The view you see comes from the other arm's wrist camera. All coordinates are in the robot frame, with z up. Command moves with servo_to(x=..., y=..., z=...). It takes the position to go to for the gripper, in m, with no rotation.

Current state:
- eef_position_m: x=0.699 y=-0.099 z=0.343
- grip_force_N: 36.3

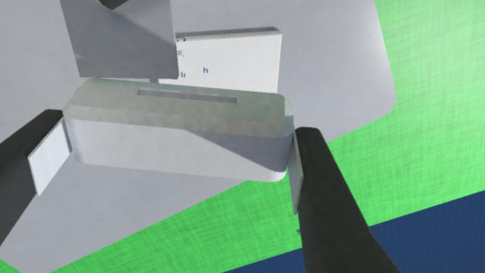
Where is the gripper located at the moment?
x=0.699 y=-0.099 z=0.343
